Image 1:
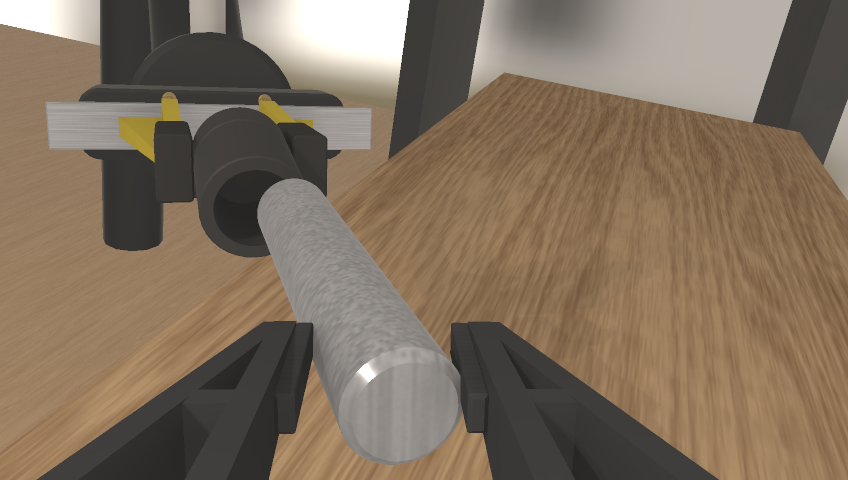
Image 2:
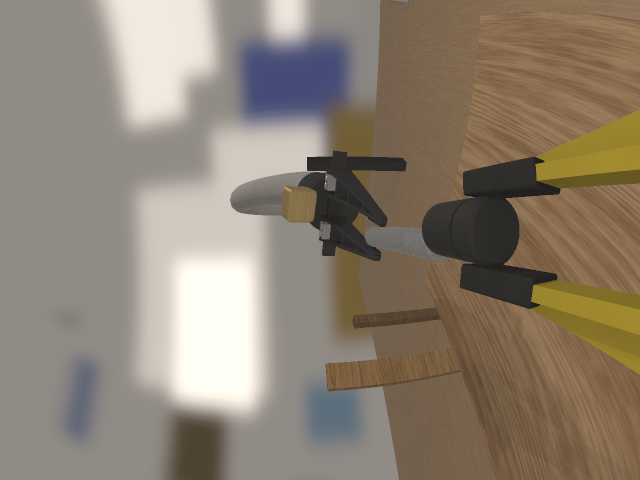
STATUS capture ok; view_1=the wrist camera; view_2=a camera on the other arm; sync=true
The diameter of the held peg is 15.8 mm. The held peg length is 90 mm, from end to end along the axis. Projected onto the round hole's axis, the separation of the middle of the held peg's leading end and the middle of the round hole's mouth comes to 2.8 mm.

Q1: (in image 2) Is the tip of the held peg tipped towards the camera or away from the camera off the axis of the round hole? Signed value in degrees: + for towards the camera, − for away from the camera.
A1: -7.8

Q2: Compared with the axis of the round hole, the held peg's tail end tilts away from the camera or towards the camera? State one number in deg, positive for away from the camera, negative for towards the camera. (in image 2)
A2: -7.8

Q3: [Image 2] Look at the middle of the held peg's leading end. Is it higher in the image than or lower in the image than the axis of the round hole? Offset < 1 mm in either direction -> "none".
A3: lower

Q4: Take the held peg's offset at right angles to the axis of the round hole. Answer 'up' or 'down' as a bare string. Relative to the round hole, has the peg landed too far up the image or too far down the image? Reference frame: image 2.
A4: down
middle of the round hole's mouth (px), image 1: (255,208)
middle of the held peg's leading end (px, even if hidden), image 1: (292,211)
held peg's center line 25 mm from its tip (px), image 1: (311,245)
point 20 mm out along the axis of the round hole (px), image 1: (266,247)
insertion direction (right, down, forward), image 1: [-0.29, -0.43, 0.85]
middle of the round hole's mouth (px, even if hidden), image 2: (444,229)
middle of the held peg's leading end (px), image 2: (441,245)
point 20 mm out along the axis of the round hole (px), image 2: (427,228)
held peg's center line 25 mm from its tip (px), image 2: (415,241)
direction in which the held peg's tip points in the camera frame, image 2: [0.17, 0.06, -0.98]
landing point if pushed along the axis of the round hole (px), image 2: (443,245)
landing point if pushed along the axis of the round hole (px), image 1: (290,206)

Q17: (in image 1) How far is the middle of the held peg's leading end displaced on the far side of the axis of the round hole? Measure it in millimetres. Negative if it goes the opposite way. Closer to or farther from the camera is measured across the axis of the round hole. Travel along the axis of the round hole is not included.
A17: 2.1
